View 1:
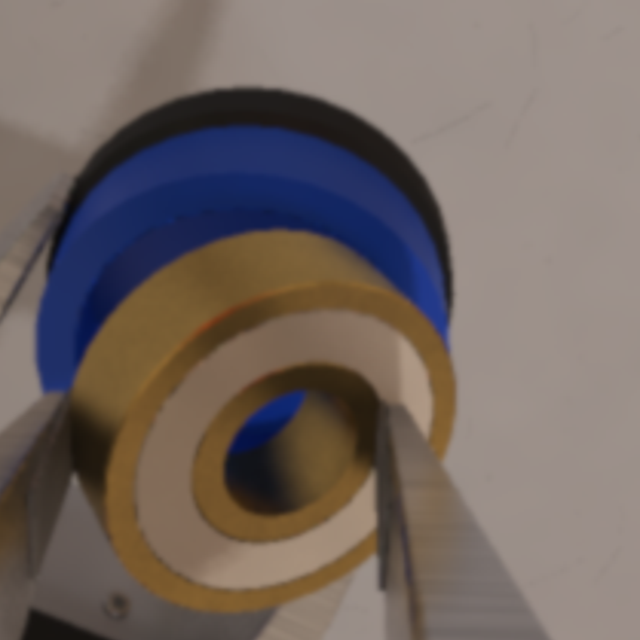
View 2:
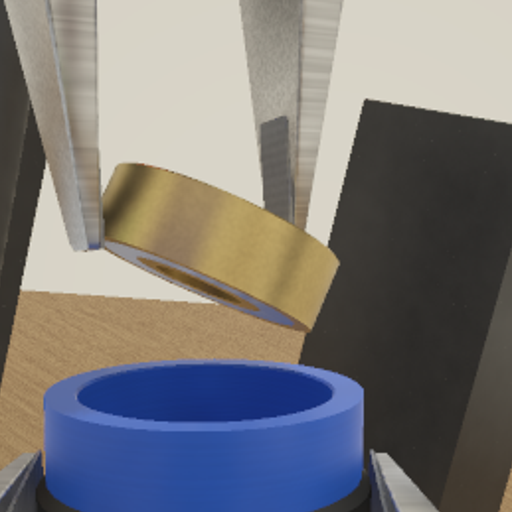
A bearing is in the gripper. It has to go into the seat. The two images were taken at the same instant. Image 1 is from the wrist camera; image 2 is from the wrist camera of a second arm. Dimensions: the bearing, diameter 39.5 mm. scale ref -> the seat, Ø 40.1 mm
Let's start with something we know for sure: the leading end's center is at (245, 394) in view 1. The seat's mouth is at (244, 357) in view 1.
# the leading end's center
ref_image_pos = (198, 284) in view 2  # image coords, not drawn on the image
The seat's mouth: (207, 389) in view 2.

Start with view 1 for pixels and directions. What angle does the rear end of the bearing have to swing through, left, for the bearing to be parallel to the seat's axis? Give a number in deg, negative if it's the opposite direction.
+26
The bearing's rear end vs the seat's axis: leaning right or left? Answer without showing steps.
Right
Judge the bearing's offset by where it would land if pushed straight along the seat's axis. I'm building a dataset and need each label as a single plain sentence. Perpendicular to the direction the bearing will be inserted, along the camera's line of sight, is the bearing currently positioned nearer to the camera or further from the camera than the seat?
It is positioned nearer to the camera.
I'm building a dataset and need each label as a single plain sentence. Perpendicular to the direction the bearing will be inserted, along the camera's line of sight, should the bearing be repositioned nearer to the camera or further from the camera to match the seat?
It should be repositioned further from the camera.
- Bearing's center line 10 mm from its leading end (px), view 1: (282, 442)
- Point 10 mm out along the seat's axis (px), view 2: (207, 327)
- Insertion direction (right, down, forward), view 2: [-0.01, 0.99, 0.13]
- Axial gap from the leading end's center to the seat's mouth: 16 mm
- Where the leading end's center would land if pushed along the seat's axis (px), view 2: (198, 381)
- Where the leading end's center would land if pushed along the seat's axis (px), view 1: (254, 317)
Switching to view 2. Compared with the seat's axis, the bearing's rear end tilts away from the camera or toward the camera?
Away
